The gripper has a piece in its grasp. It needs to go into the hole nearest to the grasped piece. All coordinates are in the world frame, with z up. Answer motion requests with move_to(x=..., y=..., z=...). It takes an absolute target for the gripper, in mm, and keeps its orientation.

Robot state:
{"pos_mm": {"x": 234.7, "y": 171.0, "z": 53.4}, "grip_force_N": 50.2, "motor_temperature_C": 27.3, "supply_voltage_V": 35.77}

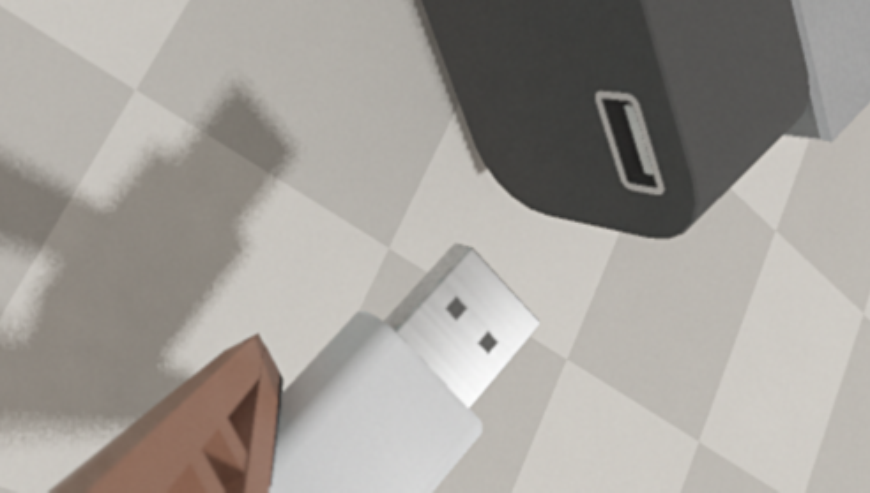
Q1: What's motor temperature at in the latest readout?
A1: 27.3 C
